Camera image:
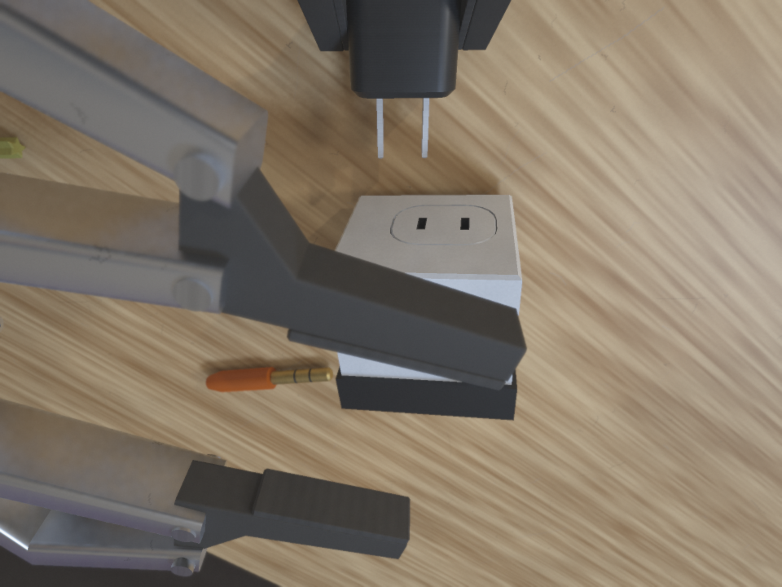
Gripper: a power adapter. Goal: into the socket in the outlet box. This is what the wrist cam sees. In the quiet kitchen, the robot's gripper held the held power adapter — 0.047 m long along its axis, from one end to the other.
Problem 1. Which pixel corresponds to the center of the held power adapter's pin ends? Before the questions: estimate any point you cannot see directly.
(402, 155)
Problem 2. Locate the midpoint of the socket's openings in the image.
(443, 223)
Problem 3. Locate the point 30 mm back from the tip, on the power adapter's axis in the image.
(403, 40)
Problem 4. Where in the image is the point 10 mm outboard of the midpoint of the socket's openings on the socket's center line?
(442, 192)
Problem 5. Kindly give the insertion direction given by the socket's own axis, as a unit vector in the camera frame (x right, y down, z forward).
[0.07, 0.81, 0.59]
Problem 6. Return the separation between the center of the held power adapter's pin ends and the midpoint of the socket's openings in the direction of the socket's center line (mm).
17.3 mm
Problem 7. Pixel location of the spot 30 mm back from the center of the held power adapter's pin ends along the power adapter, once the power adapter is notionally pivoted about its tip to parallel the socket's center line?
(395, 41)
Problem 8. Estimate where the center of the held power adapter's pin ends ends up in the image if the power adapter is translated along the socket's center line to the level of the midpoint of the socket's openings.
(405, 208)
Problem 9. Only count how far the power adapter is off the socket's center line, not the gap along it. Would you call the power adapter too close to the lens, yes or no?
No
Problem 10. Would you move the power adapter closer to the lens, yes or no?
Yes
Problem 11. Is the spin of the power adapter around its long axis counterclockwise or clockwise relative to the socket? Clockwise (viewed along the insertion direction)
counterclockwise
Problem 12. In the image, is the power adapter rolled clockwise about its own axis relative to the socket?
no
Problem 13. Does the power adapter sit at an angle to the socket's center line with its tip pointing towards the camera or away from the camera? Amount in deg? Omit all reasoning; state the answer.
towards, 2.4 degrees
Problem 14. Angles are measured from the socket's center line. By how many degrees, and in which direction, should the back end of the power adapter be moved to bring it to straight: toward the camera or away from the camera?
2.4°, toward the camera
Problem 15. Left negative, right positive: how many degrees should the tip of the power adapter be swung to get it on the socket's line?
3.8°
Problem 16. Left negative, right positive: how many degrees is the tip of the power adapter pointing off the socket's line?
-3.8°
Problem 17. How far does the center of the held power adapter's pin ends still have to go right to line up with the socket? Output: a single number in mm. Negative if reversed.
11.2
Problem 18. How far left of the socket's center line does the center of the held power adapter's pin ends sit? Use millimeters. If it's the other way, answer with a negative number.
11.2
